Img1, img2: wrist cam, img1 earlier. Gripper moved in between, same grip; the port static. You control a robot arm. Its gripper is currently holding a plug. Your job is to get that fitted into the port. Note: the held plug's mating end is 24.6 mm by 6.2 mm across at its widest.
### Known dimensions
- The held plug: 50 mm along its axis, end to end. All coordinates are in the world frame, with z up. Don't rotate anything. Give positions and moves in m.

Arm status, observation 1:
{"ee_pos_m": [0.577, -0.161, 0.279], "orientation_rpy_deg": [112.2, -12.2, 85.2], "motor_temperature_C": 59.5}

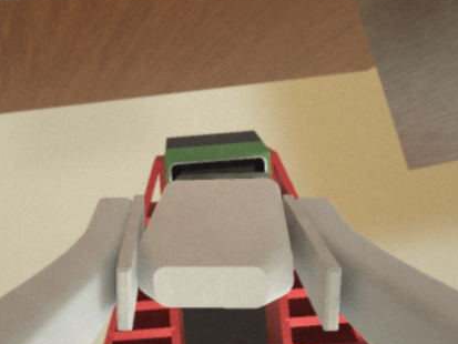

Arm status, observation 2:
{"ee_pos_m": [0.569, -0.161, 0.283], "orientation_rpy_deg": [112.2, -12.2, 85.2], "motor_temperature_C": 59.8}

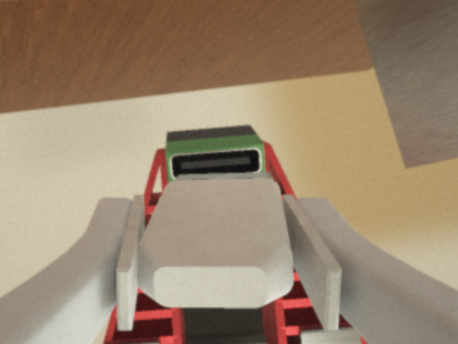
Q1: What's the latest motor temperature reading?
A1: 59.8 C
